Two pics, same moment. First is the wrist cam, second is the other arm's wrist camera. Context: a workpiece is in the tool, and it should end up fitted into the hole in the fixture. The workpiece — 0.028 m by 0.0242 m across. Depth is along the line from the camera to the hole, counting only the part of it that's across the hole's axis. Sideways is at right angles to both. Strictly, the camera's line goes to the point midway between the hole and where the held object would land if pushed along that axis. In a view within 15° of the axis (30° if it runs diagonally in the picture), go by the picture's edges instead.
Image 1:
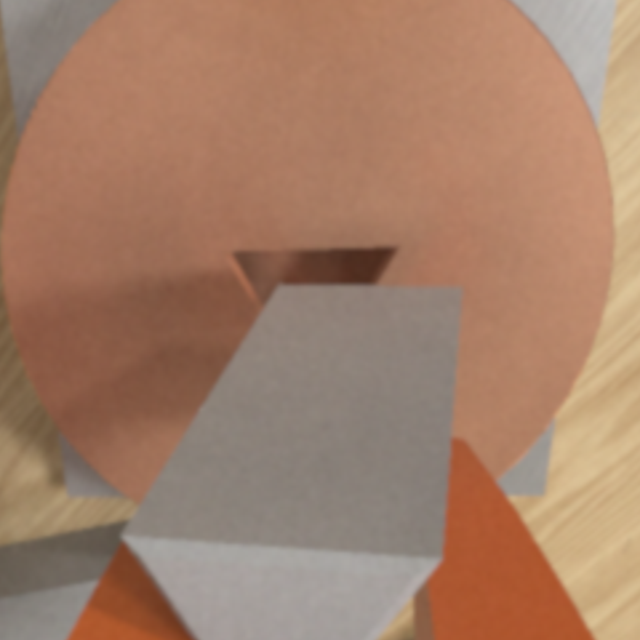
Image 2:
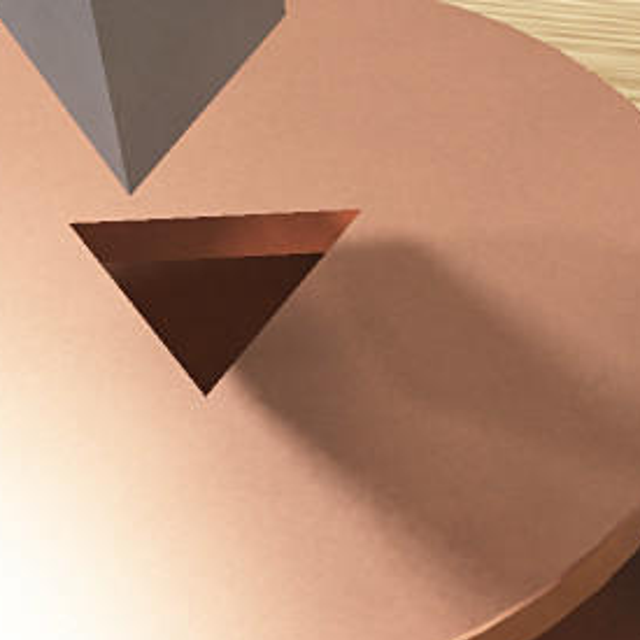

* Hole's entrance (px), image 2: (213, 273)

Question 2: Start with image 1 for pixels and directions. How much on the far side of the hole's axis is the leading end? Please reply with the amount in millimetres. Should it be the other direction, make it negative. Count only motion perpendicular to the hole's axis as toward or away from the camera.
+1

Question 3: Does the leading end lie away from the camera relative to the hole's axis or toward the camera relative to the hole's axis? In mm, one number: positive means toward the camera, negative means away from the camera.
-1
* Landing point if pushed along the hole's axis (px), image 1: (363, 301)
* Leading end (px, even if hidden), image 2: (139, 79)
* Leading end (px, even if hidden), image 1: (367, 335)
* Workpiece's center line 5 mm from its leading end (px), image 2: (132, 42)
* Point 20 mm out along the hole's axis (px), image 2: (176, 122)
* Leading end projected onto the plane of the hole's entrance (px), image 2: (175, 221)

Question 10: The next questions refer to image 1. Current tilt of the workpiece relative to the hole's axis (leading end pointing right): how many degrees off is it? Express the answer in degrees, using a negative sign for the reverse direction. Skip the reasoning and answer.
+8

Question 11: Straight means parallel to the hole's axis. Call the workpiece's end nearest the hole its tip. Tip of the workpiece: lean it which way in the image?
Left

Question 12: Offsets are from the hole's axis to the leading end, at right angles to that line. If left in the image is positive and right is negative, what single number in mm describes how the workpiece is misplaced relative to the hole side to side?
-9 mm
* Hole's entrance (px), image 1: (310, 300)
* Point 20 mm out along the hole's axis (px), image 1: (309, 335)
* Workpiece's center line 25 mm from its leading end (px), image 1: (349, 391)

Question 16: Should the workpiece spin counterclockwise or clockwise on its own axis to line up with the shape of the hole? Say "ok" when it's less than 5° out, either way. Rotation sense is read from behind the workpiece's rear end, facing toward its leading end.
ok
